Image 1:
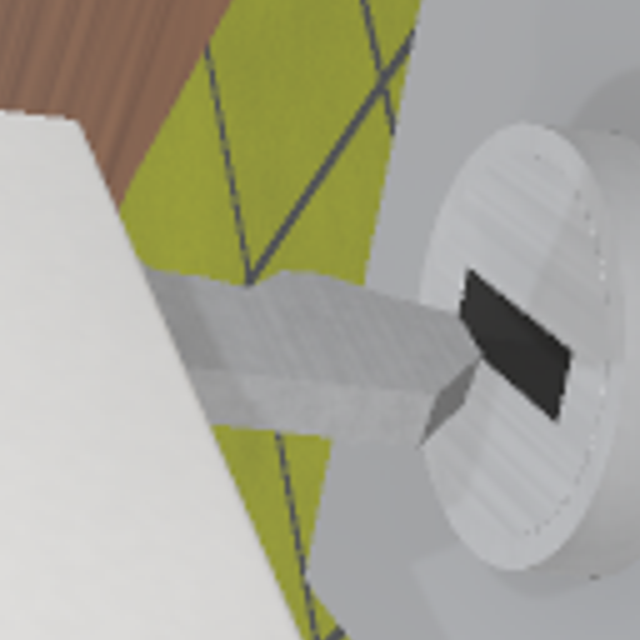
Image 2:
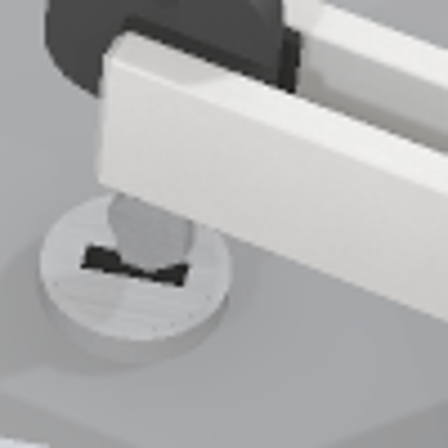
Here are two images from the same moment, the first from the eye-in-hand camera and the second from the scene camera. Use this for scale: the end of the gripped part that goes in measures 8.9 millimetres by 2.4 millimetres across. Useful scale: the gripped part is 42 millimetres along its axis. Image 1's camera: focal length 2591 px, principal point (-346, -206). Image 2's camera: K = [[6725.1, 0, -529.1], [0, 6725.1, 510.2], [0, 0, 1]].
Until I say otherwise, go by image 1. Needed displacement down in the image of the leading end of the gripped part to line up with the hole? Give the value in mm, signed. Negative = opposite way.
-1
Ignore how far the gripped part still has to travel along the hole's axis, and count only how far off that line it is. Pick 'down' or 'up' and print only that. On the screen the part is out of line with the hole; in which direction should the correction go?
up
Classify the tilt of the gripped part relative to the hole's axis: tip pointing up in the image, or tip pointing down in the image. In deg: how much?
0.0°
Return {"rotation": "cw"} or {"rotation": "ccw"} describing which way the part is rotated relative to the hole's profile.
{"rotation": "cw"}
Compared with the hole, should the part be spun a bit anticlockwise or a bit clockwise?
anticlockwise
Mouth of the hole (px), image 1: (511, 342)
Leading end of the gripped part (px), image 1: (460, 359)
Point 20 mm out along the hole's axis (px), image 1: (23, 286)
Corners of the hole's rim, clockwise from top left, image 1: (468, 266), (574, 351), (558, 425), (454, 334)
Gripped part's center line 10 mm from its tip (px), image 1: (217, 331)
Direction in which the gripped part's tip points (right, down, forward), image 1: [0.98, 0.14, 0.13]
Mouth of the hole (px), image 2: (135, 265)
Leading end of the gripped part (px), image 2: (140, 257)
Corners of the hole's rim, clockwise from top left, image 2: (87, 243), (190, 263), (184, 287), (80, 268)
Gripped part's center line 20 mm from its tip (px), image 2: (154, 111)
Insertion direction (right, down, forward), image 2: [0.02, 0.61, 0.79]
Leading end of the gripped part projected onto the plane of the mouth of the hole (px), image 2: (139, 273)
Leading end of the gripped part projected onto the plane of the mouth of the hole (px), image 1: (513, 365)
